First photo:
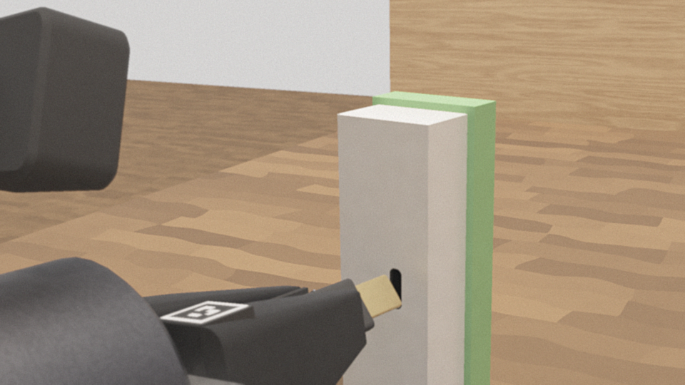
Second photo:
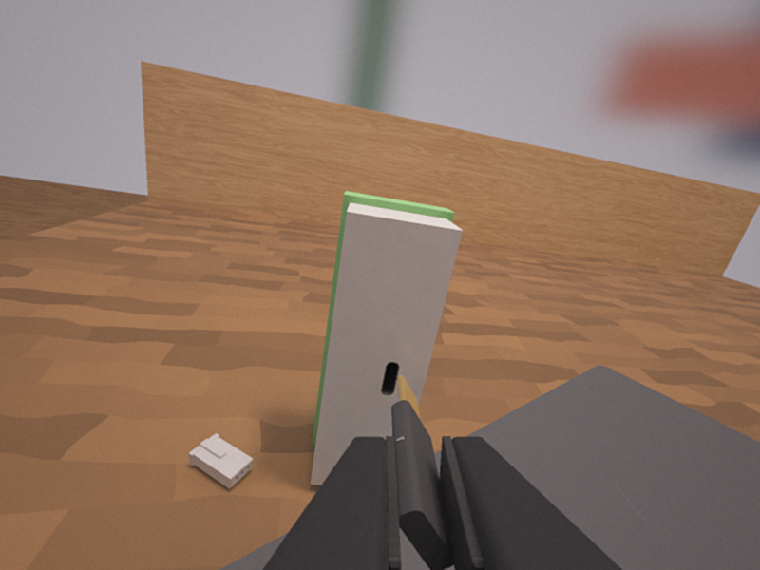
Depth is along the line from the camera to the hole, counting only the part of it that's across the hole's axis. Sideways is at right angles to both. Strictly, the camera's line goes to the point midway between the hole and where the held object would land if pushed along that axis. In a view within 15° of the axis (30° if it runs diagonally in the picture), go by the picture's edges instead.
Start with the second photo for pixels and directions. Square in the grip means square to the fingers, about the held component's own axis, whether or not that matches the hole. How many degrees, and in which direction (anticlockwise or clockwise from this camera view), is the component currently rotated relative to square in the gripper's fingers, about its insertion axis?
28.5°, anticlockwise

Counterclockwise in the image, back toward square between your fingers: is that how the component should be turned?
No

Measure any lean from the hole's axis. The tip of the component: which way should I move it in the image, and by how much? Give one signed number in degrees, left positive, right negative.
1.9°

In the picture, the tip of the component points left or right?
right

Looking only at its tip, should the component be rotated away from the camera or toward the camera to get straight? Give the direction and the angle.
Toward the camera, 2.1°

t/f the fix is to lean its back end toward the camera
false

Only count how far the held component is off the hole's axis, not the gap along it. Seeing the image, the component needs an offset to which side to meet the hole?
The left

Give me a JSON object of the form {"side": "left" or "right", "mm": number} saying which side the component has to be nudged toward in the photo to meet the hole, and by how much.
{"side": "left", "mm": 5.6}

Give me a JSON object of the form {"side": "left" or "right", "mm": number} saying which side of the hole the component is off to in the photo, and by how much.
{"side": "right", "mm": 5.6}

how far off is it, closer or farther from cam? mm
closer, 1.4 mm

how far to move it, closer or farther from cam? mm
farther, 1.4 mm

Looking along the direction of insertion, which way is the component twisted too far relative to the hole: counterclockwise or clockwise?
counterclockwise

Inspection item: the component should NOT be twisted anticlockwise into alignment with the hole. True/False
True

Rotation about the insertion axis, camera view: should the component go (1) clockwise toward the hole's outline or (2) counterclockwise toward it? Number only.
1
